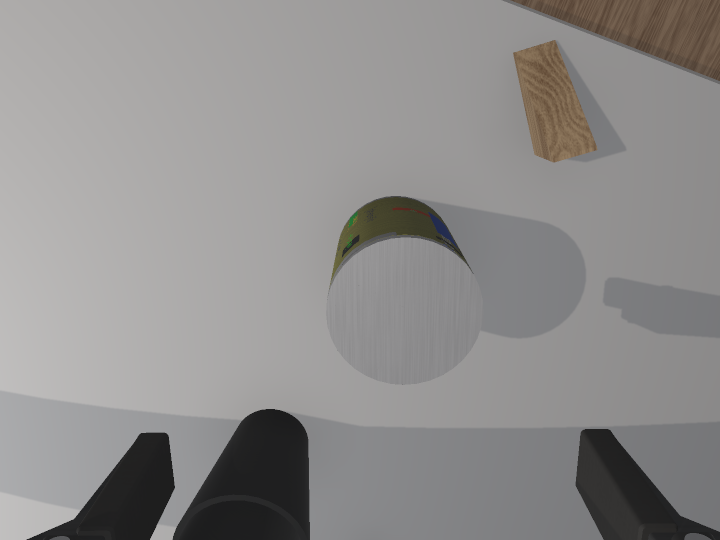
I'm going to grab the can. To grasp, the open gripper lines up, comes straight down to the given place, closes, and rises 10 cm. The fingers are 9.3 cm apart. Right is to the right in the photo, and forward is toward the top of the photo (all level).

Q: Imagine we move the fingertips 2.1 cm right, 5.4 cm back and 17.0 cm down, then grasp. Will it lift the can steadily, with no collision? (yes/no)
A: no

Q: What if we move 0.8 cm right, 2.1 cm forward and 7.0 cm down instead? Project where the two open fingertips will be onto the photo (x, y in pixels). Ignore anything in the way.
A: [256, 282] and [539, 278]

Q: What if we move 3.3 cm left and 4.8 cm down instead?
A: [114, 367] and [416, 364]
